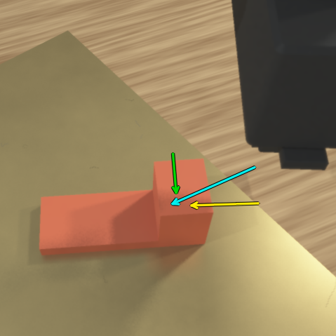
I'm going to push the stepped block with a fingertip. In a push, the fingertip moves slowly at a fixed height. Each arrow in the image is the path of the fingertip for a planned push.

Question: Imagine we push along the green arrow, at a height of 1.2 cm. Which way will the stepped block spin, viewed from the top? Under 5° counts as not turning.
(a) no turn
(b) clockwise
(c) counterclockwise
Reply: b
